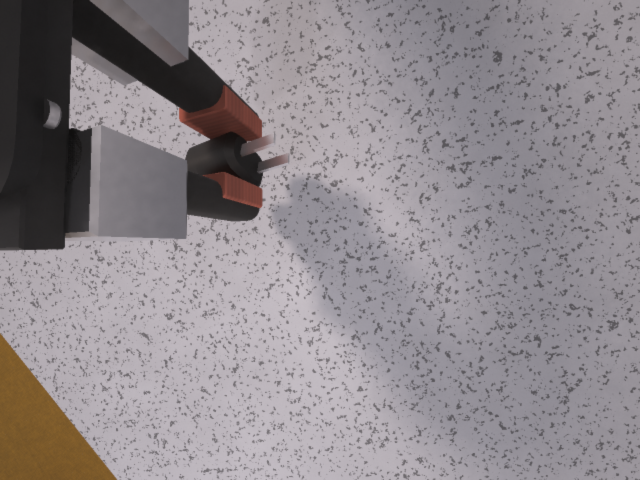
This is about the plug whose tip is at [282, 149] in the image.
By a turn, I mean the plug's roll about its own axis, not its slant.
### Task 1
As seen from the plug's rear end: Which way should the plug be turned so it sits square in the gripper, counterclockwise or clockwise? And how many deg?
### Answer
19 degrees clockwise
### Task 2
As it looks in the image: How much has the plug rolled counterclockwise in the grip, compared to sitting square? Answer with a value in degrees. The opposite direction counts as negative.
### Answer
-19
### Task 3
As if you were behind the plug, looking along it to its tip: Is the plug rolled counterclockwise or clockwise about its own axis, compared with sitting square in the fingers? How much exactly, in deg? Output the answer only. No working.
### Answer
19 degrees counterclockwise
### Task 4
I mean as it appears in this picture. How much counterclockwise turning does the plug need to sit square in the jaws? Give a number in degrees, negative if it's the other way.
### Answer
+19
